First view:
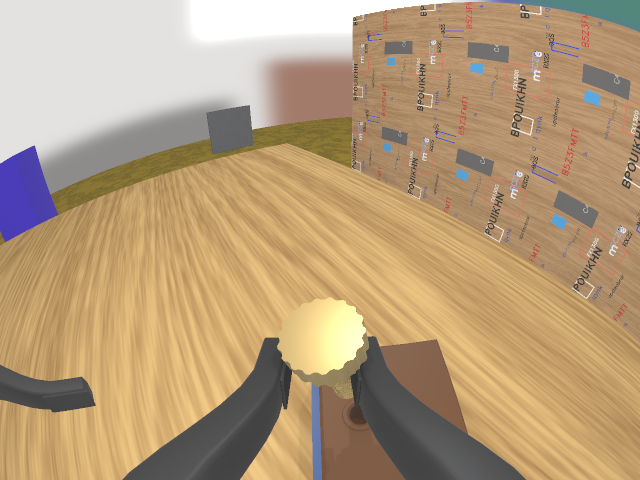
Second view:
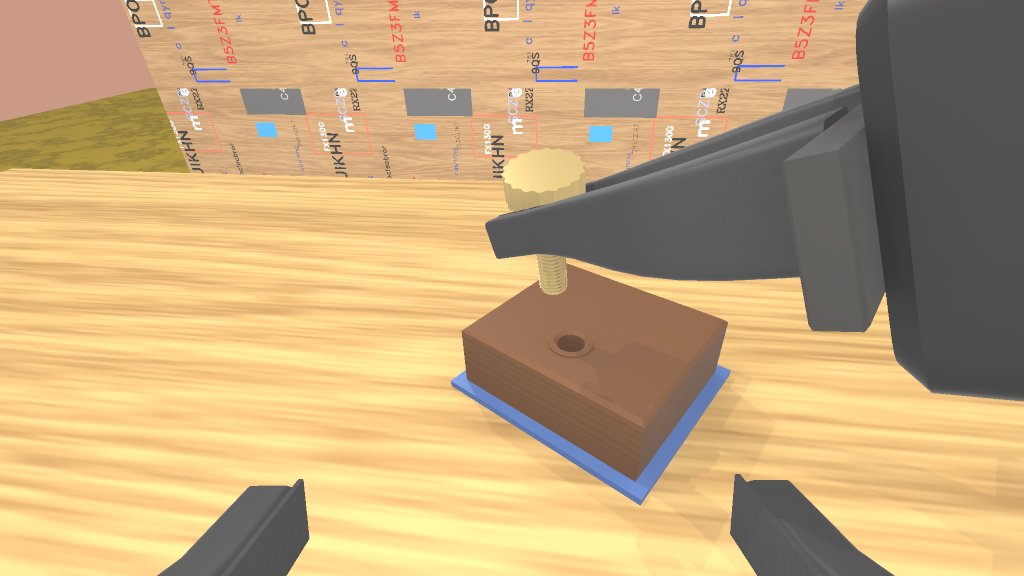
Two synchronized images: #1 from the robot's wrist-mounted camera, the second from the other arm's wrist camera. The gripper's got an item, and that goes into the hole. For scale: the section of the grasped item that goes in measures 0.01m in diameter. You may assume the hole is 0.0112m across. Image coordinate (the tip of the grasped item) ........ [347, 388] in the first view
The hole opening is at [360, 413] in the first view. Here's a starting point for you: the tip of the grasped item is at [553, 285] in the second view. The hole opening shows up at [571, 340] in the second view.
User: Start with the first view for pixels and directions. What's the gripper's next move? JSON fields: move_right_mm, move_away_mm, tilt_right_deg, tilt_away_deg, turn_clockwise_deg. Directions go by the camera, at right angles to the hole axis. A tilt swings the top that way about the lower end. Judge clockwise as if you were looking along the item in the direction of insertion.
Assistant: {"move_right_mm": 8.6, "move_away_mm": -0.2, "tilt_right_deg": 11, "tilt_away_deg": 8, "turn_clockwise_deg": 0}
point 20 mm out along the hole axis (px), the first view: [365, 400]
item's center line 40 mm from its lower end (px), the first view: [325, 344]
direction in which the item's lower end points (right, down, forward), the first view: [0.24, 0.76, 0.61]
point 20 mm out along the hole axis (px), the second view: [572, 298]
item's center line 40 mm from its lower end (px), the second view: [544, 188]
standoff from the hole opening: 28.2 mm
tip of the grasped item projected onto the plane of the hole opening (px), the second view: [552, 348]
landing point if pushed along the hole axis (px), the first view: [343, 409]
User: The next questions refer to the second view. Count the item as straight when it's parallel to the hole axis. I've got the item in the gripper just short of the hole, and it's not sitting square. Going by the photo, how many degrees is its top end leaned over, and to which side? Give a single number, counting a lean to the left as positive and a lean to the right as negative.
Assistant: 4°
